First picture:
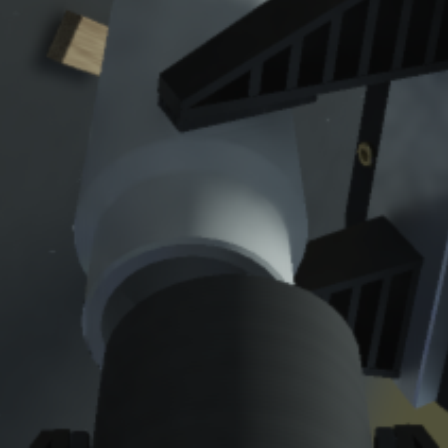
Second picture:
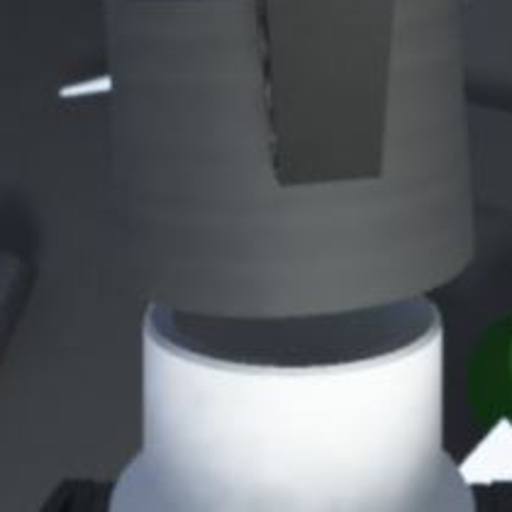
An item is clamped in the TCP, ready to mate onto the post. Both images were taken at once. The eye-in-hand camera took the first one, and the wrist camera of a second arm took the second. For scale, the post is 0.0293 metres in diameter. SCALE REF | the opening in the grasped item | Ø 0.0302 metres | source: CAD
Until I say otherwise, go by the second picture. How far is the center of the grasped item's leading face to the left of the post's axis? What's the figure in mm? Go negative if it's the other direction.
-1
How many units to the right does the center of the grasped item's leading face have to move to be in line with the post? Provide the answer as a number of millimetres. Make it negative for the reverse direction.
-1
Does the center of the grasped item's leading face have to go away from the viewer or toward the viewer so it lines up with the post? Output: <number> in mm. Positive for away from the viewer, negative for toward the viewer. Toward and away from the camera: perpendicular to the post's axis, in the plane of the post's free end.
5
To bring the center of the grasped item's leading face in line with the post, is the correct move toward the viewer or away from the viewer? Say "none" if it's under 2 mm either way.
Away
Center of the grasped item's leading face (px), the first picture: [231, 368]
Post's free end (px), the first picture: [189, 327]
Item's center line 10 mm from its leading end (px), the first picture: [232, 439]
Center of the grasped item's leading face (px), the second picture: [297, 255]
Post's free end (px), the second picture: [292, 309]
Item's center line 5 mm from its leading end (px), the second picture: [294, 202]
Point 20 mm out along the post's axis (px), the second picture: [292, 106]
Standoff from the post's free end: 7 mm
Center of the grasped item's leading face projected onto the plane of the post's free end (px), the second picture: [297, 330]
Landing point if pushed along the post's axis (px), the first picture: [230, 326]
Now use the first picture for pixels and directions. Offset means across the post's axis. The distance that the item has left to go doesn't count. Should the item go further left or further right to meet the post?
left
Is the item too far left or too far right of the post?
right
